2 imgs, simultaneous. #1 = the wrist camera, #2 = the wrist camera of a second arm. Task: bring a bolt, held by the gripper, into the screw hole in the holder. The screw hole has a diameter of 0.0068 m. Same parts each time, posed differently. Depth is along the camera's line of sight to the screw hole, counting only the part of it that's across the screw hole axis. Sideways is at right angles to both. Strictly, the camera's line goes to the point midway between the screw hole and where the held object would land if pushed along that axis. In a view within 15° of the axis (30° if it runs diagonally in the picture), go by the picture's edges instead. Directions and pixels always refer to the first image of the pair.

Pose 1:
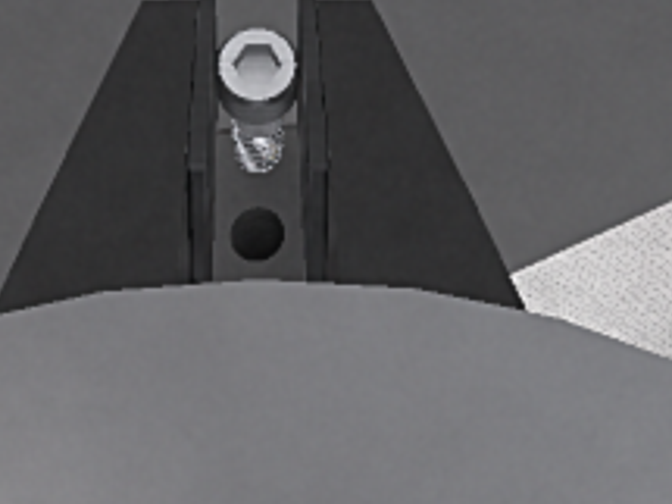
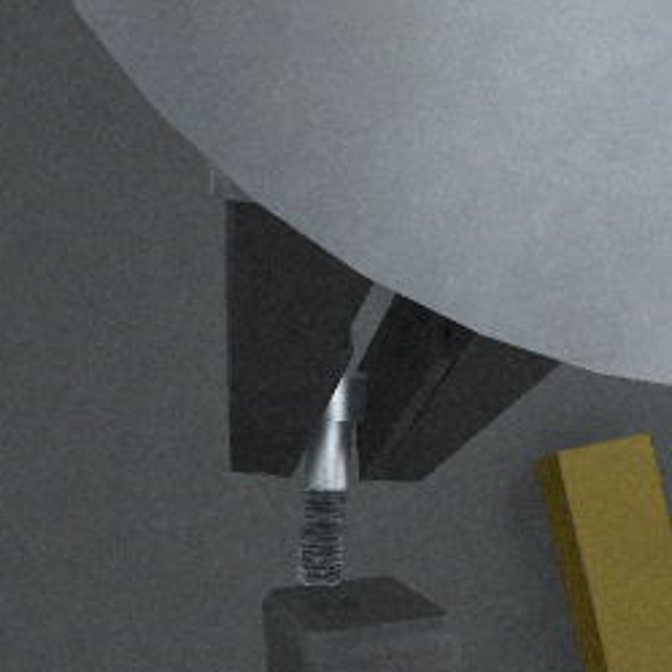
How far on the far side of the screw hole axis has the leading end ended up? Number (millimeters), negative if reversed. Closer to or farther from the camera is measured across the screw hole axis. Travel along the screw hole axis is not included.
9.4

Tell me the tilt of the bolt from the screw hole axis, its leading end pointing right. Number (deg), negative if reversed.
-7

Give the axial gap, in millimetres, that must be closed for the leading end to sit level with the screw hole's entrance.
0.9 mm

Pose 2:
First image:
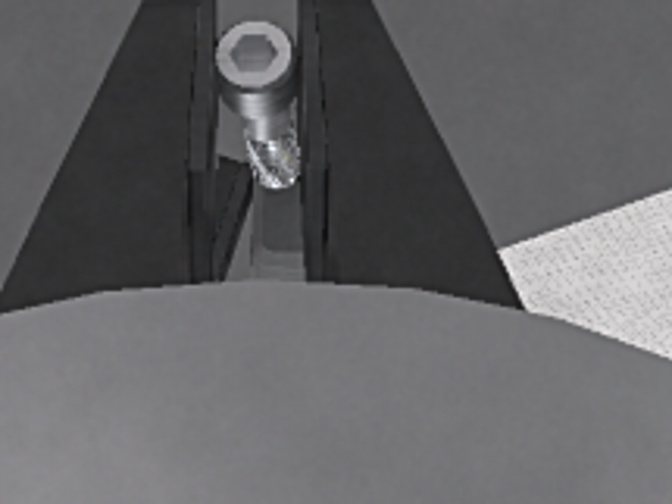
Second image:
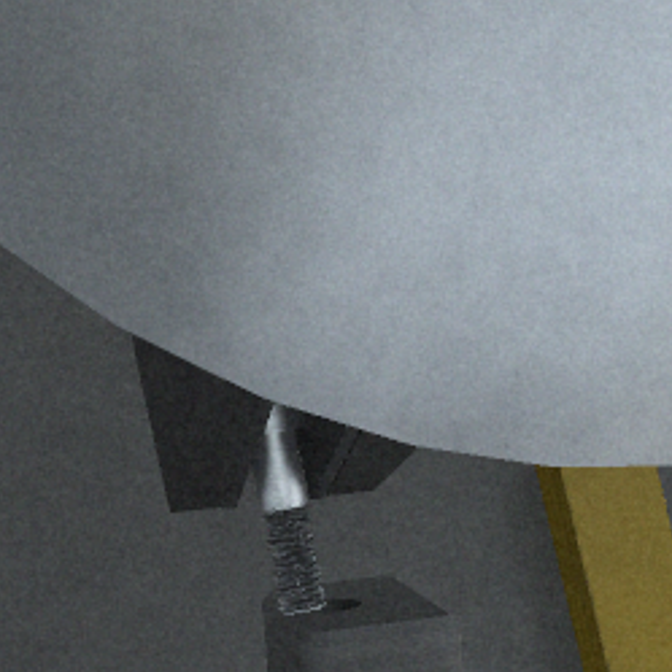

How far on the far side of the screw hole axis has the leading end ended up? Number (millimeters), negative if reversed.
-1.6

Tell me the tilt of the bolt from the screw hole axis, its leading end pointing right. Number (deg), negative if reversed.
6

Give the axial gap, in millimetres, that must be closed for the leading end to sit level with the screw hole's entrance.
0.5 mm
